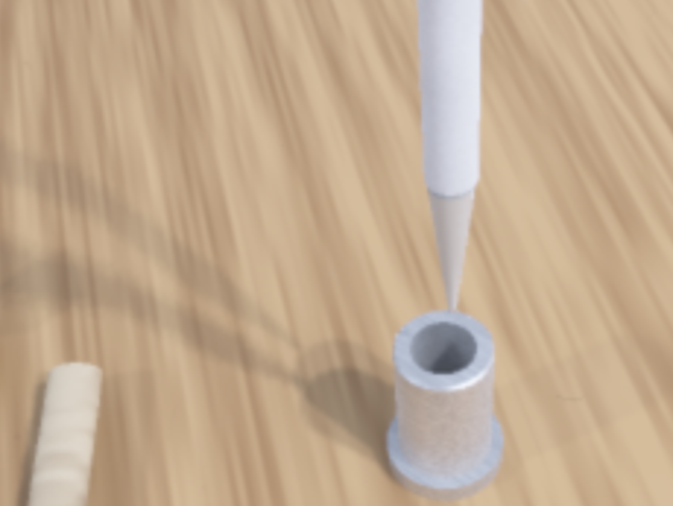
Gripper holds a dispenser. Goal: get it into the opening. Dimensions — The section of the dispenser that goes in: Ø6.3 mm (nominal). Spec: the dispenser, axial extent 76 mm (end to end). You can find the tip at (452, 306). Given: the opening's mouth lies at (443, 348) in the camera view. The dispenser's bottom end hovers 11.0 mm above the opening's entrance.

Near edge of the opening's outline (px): (443, 374)
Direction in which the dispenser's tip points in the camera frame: [0.11, 0.58, 0.81]
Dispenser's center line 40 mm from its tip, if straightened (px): (450, 81)
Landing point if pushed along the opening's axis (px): (452, 354)
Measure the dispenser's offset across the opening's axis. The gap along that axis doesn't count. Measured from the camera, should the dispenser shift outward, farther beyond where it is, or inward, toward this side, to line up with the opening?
Outward
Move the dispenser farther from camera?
Yes
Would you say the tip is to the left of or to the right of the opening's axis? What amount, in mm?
Right, 1.4 mm
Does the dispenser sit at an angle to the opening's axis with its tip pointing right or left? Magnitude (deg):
0 degrees
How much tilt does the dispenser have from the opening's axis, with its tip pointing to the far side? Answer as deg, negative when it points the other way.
0
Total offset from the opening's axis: 1.8 mm
